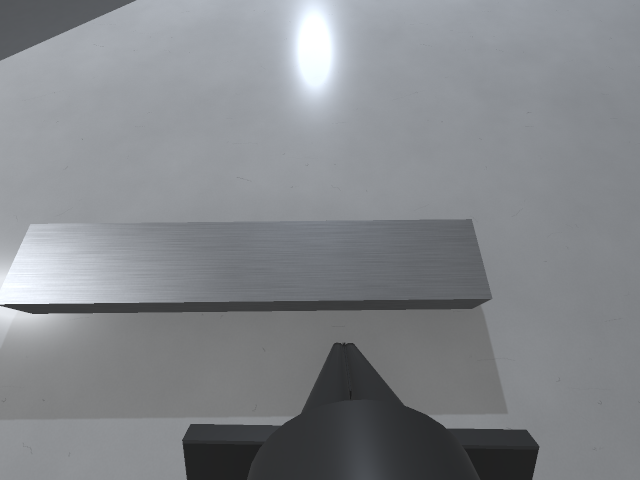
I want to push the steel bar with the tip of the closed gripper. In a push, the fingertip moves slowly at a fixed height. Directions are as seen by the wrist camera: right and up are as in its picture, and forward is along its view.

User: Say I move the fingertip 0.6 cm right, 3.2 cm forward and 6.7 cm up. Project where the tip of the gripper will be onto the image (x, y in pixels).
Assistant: [349, 207]

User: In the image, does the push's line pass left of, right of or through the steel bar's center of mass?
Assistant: Right of it

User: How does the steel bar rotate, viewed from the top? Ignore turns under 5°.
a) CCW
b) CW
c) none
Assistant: a

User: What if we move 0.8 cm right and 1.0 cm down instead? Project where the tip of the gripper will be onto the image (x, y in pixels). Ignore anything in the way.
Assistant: [362, 370]

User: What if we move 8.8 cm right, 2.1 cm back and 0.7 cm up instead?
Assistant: [578, 350]
